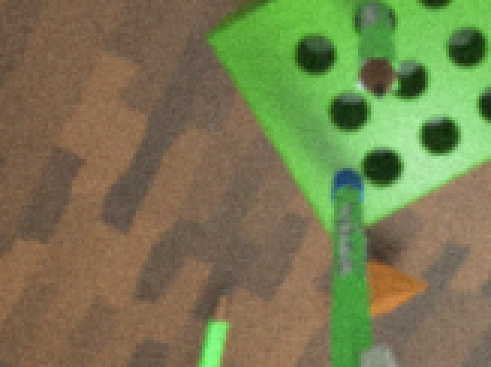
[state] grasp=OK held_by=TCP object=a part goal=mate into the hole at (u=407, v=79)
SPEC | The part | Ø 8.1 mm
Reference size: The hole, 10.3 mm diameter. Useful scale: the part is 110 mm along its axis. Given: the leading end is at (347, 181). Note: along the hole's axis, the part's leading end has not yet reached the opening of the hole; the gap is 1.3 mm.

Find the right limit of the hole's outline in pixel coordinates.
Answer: (427, 79)

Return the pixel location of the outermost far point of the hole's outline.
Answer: (408, 99)

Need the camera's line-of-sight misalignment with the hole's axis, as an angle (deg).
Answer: 13°

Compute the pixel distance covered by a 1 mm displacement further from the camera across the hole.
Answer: 3.9

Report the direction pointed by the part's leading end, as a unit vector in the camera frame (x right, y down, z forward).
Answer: [-0.08, -0.32, 0.94]

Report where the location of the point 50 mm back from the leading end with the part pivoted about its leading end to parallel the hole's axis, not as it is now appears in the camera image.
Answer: (343, 262)

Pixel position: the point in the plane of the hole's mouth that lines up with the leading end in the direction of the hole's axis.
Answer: (348, 179)

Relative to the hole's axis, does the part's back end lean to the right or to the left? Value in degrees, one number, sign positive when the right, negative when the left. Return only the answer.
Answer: 1

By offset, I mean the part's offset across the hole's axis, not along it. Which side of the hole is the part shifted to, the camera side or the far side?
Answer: The far side, 25.8 mm.

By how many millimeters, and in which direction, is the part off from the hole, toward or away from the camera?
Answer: 25.8 mm away from the camera

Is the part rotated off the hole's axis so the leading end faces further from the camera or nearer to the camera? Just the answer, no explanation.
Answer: Nearer

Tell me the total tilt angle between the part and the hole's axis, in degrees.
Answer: 4°
